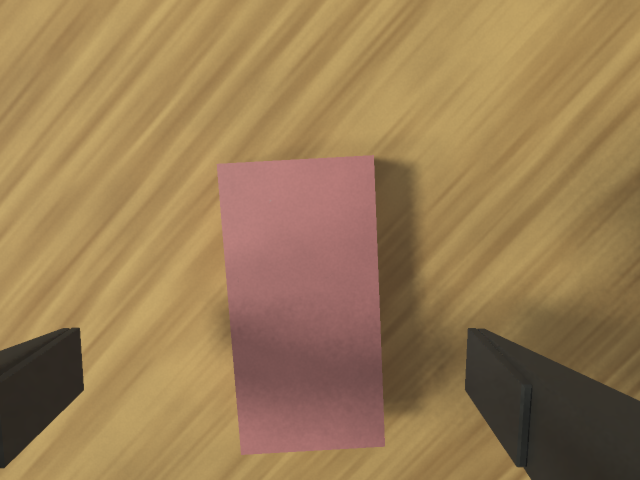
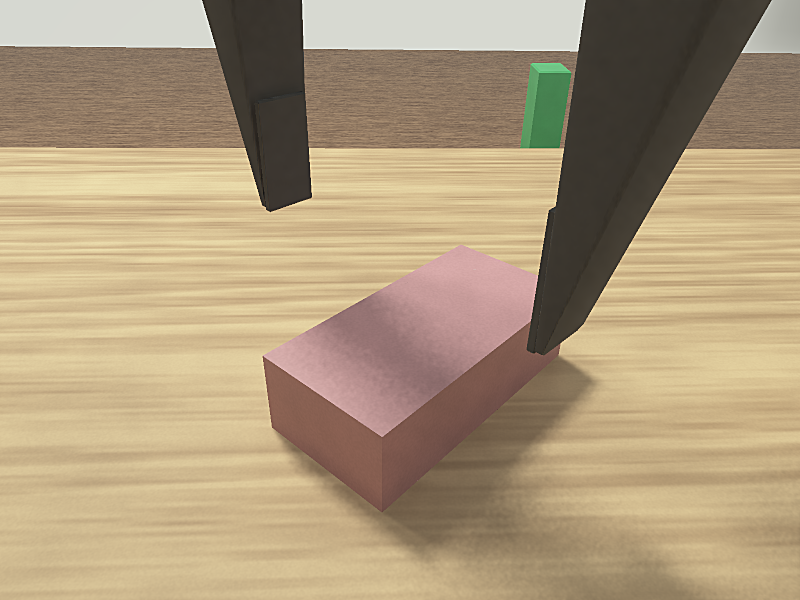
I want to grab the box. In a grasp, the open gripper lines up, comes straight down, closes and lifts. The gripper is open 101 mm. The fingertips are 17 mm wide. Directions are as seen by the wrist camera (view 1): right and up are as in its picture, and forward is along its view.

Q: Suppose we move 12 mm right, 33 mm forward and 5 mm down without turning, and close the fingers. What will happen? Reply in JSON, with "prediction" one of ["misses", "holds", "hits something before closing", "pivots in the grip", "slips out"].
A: {"prediction": "holds"}

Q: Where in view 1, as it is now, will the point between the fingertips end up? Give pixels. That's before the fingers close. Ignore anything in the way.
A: (319, 350)

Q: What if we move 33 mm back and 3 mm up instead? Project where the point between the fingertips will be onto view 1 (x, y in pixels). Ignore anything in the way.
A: (260, 383)

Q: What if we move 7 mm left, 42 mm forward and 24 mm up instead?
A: (266, 260)

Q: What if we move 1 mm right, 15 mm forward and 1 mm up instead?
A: (284, 343)

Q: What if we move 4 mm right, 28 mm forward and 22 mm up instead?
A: (295, 270)

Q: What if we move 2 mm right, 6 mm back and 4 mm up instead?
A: (279, 349)

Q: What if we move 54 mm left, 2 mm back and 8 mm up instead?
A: (67, 329)
